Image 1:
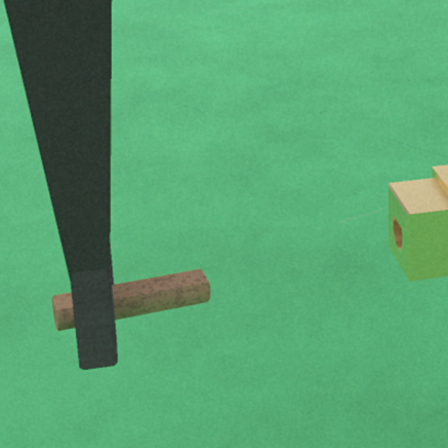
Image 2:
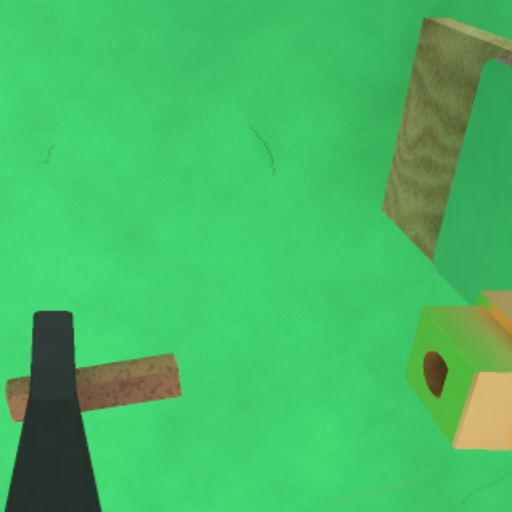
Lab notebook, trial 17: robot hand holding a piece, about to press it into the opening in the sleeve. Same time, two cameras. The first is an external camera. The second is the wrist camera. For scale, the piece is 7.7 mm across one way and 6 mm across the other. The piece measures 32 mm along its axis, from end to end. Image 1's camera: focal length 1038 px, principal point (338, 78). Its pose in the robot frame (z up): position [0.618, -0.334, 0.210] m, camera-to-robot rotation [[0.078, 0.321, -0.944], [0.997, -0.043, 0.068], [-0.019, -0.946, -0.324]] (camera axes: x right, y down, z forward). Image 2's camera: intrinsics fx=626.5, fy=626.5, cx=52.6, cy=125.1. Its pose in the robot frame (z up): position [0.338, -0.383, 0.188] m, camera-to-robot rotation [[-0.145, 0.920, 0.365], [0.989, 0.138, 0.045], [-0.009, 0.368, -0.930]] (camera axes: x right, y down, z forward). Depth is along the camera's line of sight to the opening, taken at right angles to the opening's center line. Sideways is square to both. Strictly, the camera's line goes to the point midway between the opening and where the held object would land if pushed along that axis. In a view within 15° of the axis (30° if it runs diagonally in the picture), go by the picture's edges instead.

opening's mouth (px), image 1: (397, 231)
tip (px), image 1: (206, 284)
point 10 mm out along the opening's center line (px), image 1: (354, 236)
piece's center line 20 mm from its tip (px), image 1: (112, 301)
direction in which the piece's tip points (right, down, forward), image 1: [0.92, -0.11, 0.37]
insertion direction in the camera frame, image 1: [0.97, -0.09, 0.20]
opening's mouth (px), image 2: (436, 374)
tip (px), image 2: (177, 374)
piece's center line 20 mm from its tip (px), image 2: (71, 391)
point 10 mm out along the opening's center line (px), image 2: (378, 374)
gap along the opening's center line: 44 mm
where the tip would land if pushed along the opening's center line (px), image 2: (417, 376)
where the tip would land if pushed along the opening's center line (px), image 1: (403, 258)
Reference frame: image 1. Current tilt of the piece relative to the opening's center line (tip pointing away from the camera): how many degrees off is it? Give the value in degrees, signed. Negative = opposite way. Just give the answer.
10
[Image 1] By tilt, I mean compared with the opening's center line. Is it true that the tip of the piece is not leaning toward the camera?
Yes
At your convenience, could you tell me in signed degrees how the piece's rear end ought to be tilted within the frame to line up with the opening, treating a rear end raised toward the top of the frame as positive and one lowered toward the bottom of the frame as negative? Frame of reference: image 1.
+3°
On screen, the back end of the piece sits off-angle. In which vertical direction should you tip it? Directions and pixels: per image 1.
Up
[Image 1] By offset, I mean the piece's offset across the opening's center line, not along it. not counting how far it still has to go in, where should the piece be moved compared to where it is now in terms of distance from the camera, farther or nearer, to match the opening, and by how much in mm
farther, 2 mm
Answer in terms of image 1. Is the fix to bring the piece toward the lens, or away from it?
Away from the lens, 2 mm.
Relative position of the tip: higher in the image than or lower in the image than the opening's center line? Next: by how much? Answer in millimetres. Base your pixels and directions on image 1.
6 mm lower
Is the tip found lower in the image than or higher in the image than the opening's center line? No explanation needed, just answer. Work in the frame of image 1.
lower
